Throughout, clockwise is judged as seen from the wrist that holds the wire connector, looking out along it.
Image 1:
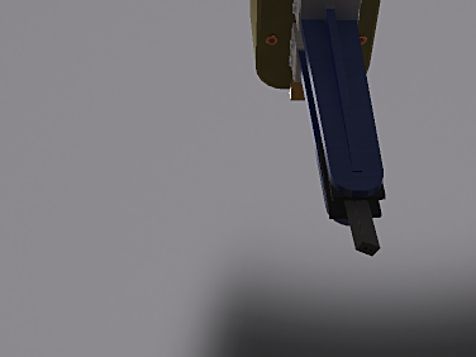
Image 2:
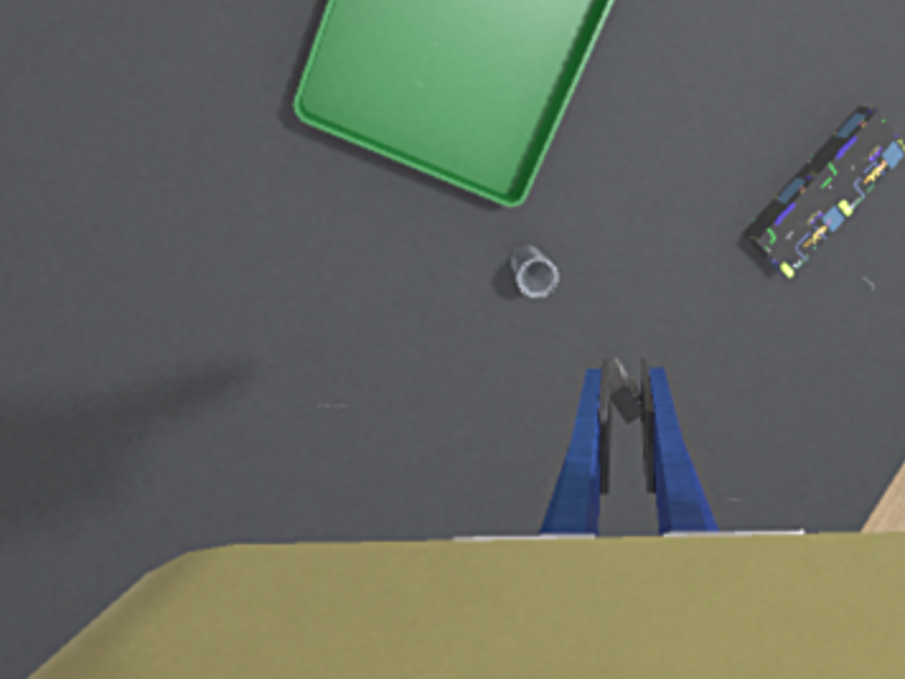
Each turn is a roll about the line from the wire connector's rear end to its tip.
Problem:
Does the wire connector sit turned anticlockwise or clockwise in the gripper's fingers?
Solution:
Anticlockwise

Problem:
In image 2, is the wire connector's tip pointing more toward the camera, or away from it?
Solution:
Away

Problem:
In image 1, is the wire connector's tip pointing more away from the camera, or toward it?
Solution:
Toward
